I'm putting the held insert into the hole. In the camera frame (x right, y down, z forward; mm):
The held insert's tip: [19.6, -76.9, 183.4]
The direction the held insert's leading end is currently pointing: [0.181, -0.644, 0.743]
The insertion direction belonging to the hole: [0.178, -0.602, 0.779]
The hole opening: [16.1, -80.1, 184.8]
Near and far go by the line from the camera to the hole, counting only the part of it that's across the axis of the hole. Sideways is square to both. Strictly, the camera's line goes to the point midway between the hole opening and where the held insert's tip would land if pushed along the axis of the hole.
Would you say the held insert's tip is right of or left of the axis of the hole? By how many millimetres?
4.3 mm right
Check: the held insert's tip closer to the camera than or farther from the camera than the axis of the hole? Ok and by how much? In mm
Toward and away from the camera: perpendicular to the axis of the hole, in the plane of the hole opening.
0.3 mm farther
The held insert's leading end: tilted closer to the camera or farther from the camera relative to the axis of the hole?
closer
